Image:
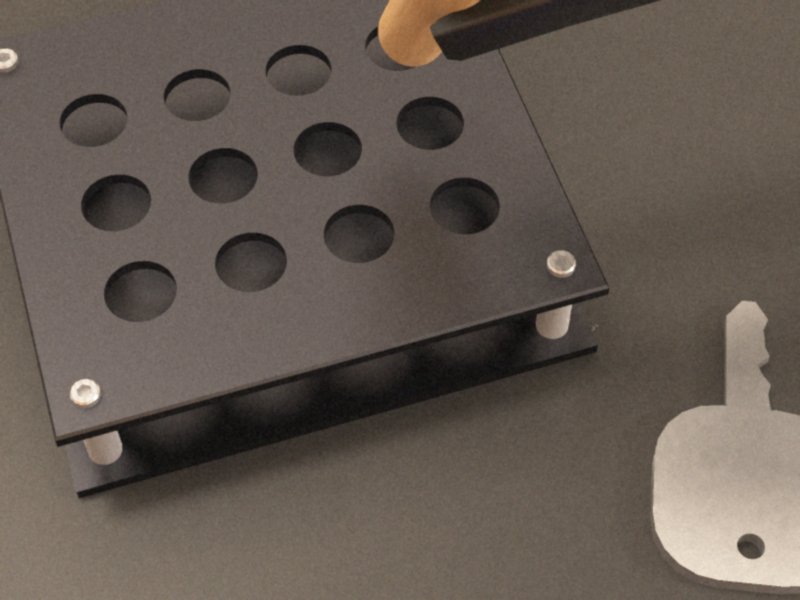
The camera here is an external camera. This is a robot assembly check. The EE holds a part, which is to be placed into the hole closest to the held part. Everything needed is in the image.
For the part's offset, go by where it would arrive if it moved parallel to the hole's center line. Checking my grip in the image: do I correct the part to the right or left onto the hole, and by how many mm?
Right, 2.7 mm
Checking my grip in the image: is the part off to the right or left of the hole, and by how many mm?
Left, 2.7 mm
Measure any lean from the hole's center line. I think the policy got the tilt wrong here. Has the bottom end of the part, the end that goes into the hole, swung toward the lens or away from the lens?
away
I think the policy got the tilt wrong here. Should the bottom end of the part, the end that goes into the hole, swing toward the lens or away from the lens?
toward
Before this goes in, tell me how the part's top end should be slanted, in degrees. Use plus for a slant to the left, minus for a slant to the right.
+8°
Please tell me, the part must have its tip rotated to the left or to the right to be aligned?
To the right.
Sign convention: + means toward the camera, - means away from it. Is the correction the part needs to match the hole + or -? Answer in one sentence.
The correction is +.
